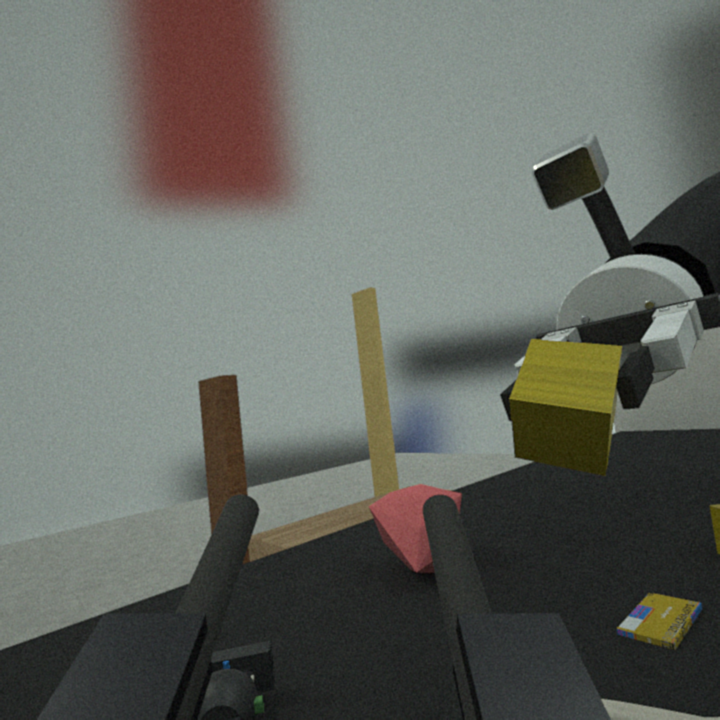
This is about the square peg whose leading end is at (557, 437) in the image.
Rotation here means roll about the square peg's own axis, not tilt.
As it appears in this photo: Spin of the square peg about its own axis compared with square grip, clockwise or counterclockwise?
clockwise
